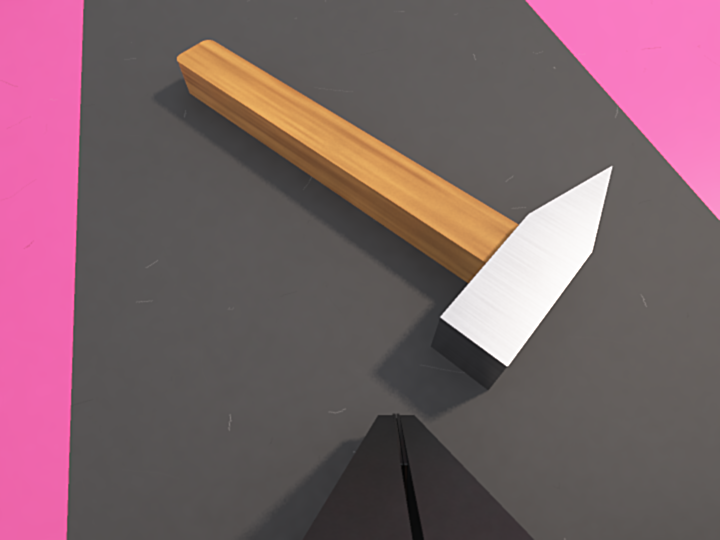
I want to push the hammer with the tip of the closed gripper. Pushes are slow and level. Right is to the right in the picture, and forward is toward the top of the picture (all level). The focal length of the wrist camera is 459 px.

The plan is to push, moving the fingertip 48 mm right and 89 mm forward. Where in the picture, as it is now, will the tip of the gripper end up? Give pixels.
[499, 218]

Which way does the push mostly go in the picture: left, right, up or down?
up

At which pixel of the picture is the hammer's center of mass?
[498, 261]

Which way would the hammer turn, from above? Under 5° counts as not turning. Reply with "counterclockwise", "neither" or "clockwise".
clockwise
